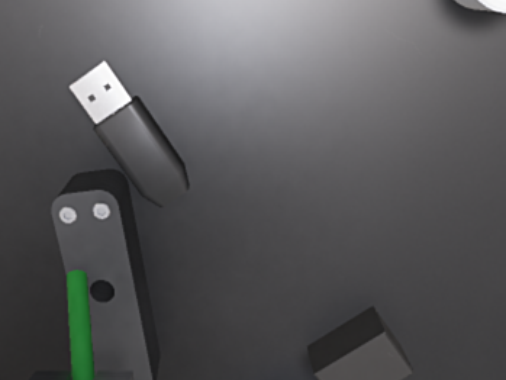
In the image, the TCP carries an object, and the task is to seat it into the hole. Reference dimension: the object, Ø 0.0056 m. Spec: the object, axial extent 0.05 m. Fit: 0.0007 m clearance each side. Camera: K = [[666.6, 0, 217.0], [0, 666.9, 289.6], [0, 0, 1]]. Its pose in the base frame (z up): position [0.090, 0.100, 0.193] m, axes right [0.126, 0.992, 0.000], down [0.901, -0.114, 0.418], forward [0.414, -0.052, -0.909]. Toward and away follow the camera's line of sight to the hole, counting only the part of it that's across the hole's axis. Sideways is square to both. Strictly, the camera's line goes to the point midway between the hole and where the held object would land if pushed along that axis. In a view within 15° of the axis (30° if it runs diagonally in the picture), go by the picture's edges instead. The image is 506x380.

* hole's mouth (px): (102, 291)
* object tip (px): (76, 276)
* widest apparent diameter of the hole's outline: 25 px
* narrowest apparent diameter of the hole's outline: 22 px
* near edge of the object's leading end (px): (80, 270)
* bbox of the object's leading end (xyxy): [66, 270, 87, 281]
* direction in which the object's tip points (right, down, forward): [-0.17, -0.83, 0.54]
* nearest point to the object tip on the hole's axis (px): (101, 293)
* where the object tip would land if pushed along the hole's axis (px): (78, 273)
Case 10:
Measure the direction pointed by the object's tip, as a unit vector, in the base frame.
[-0.54, -0.10, -0.83]
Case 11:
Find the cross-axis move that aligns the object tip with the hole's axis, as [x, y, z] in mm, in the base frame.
[6.2, 5.6, 0.0]
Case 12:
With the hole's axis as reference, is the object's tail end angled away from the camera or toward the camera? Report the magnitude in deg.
away, 26°
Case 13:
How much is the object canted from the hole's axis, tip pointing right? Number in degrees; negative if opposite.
-22
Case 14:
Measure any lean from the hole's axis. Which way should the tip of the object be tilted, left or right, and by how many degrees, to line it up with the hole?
Right, 22 degrees
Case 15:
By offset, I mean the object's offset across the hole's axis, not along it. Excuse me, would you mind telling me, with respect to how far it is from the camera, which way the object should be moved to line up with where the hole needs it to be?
Farther from the camera
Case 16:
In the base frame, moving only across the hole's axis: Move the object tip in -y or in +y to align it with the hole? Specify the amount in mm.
+y, 5.6 mm
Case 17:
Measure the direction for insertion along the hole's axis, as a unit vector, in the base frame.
[0.00, 0.00, -1.00]
